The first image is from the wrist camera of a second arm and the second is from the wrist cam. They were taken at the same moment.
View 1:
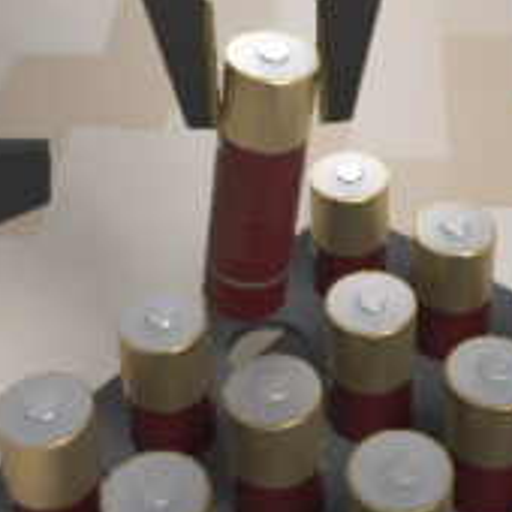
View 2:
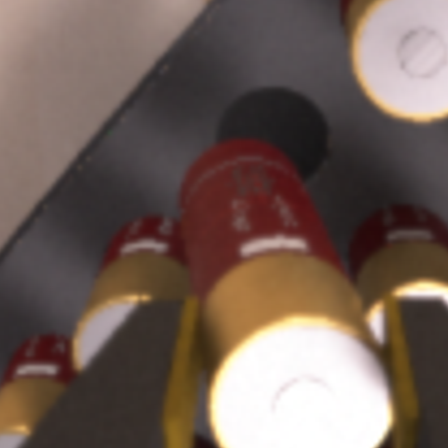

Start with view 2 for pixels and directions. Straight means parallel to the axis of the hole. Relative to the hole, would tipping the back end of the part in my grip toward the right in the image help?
No

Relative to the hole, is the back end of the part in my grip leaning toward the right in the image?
Yes

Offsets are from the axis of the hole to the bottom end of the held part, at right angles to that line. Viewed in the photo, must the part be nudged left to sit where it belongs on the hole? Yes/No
No

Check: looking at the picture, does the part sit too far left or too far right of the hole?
Too far left

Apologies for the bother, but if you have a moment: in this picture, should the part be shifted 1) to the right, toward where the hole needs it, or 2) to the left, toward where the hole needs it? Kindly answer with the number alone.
1

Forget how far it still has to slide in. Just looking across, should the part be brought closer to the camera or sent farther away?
closer

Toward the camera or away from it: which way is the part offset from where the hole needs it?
Away

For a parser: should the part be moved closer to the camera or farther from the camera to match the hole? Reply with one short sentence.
It should be moved closer to the camera.
